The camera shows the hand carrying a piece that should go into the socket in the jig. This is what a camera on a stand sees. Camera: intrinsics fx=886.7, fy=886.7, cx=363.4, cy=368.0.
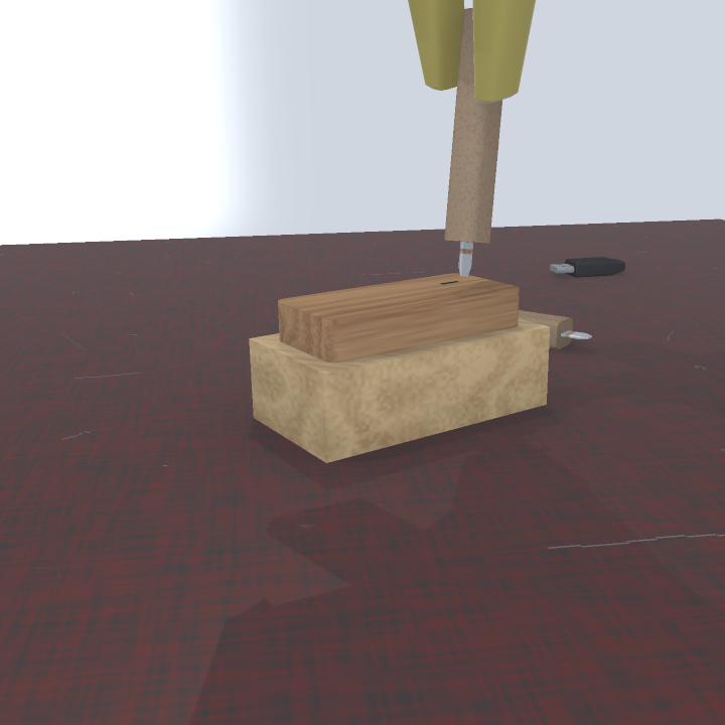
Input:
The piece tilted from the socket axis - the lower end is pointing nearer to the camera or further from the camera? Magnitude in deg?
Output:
9 degrees nearer

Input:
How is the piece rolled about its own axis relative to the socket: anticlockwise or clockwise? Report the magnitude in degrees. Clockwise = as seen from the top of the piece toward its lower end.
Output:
20 degrees anticlockwise

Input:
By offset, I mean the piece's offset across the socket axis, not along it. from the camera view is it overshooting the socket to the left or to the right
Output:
to the right

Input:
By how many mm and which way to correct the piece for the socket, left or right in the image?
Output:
3 mm left

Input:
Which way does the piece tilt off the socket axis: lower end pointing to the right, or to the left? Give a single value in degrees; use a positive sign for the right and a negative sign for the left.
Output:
-4

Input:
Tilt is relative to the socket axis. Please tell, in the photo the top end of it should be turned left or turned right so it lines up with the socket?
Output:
left

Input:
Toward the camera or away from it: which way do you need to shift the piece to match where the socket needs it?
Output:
Away

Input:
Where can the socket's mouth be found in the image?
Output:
[449, 282]

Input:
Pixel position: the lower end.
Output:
[464, 276]

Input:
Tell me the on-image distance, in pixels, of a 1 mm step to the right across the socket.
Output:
4.3

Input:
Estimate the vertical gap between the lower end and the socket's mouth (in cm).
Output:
0.2

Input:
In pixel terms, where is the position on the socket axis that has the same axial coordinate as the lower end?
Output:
[449, 272]
